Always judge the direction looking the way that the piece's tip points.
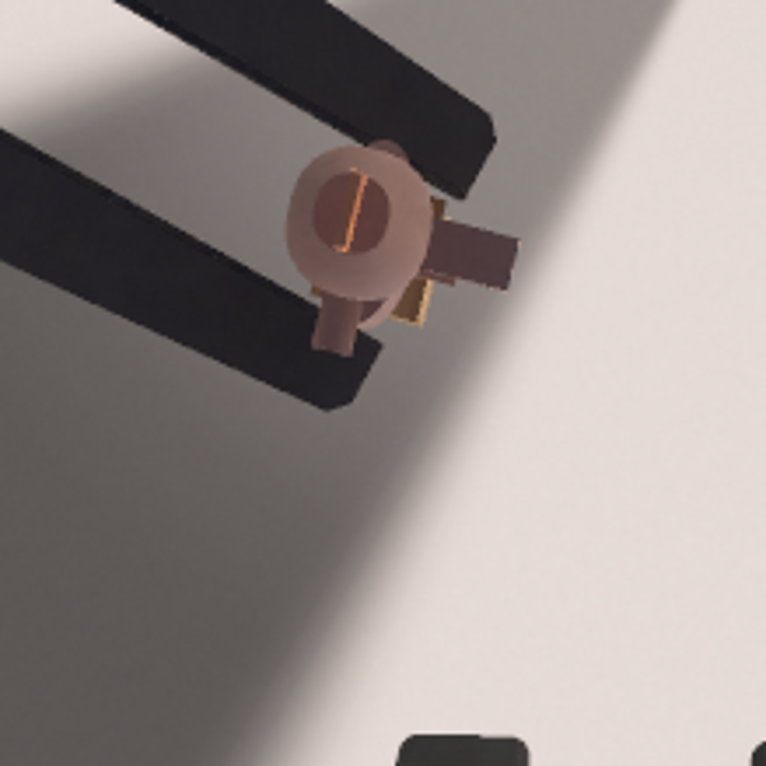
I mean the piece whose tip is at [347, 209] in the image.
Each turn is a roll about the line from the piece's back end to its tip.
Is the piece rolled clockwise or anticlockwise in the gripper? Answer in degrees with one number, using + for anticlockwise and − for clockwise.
-15
